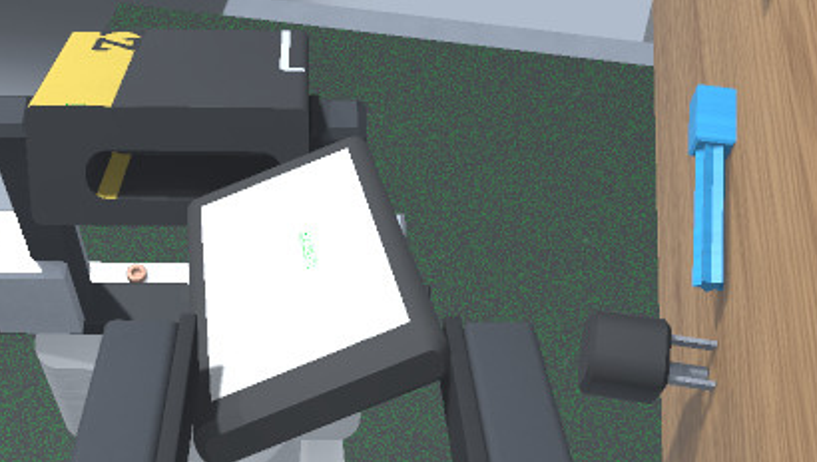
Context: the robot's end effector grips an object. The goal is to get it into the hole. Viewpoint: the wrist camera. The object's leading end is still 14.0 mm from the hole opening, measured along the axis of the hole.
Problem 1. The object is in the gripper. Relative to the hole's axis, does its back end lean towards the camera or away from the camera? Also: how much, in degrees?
towards, 1.9°

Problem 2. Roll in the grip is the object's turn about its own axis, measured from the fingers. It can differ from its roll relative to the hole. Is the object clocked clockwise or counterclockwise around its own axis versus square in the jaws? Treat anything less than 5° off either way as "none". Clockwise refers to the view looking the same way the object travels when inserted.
counterclockwise

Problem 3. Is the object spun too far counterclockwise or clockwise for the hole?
Counterclockwise

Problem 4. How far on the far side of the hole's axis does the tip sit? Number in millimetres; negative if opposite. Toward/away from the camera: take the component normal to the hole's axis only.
-8

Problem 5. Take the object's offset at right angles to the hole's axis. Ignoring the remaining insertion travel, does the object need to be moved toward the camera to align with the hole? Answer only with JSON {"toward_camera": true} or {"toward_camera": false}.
{"toward_camera": false}
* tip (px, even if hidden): (278, 181)
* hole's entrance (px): (184, 175)
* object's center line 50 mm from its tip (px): (312, 347)
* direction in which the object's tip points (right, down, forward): [-0.13, -0.34, 0.93]
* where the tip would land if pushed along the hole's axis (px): (280, 147)
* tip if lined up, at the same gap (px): (175, 211)
